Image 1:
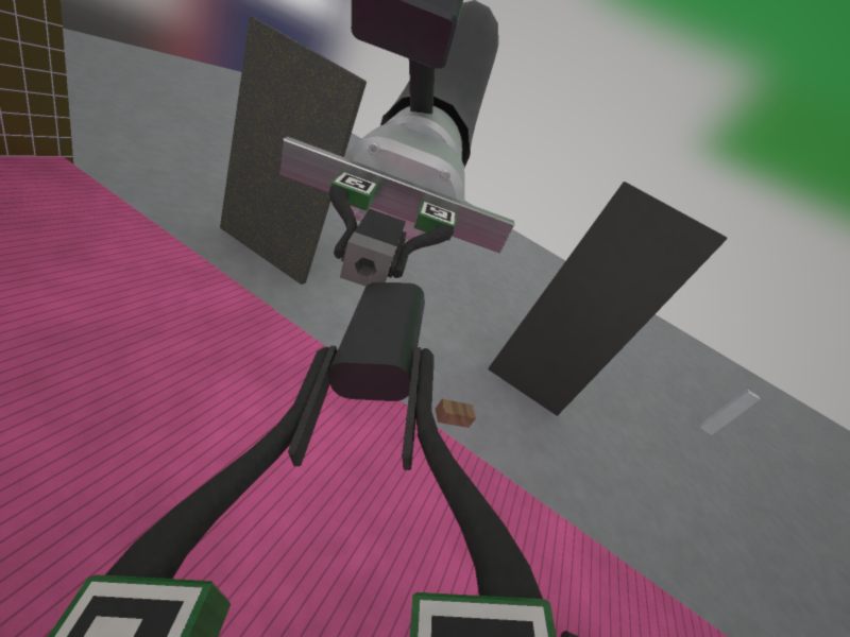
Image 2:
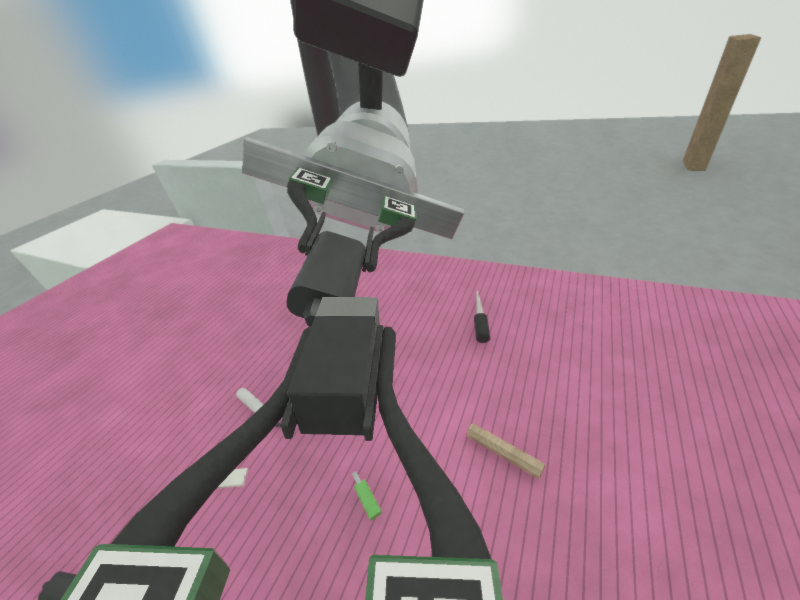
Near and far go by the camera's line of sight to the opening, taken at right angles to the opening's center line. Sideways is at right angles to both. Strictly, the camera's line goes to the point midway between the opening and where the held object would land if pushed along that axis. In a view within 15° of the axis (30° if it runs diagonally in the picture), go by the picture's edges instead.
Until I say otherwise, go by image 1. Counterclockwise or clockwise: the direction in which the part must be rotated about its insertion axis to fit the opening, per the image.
clockwise

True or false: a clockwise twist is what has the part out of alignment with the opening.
False

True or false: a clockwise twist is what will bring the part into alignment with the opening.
True

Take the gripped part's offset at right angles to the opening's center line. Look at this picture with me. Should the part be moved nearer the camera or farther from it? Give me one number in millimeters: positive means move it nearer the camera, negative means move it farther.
+2.0 mm

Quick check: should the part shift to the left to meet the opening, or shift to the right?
It should shift to the left.

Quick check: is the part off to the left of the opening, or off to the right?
It's off to the right.

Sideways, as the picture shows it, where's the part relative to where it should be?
Too far right
